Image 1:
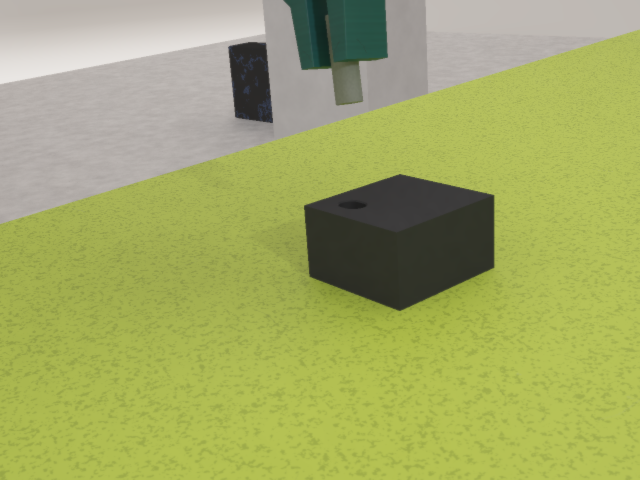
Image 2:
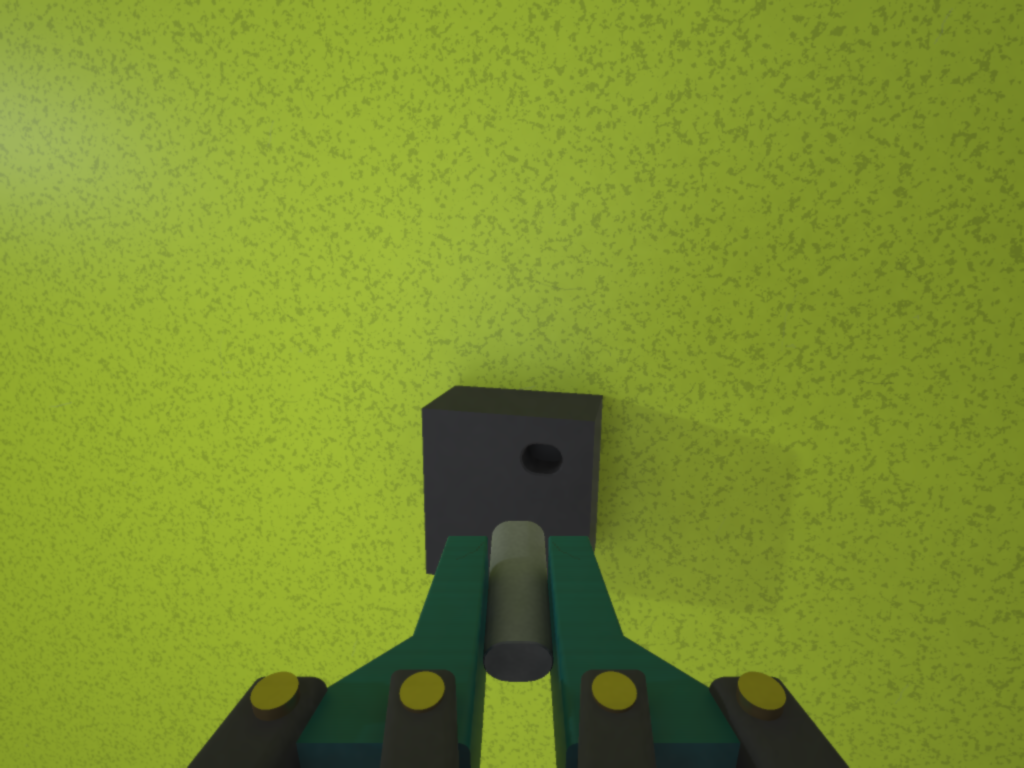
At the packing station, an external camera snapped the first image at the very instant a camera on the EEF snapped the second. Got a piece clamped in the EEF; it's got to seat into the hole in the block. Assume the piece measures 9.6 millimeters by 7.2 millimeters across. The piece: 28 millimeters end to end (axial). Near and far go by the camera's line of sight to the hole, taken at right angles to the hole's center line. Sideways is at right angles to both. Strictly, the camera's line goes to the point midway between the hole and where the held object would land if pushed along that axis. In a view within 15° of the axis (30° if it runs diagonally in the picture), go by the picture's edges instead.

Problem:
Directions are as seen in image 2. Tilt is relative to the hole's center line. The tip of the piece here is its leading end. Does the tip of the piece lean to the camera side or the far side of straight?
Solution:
It leans to the camera side, by 2°.
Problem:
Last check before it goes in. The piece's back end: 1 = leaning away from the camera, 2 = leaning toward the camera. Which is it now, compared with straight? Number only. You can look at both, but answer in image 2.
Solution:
1
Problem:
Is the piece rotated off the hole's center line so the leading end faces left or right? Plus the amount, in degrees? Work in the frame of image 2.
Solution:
14 degrees left
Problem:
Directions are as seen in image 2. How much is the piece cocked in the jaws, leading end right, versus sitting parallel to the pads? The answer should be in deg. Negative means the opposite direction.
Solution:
0
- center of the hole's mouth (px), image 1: (352, 204)
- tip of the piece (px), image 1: (349, 103)
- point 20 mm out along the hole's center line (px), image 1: (348, 144)
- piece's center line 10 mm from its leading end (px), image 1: (345, 71)
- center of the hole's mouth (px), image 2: (541, 459)
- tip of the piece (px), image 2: (518, 536)
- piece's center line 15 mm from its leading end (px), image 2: (518, 593)
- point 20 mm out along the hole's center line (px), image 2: (524, 493)
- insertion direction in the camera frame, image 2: [0.22, -0.21, 0.95]
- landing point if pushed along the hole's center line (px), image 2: (547, 471)
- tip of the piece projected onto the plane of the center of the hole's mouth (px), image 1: (355, 201)
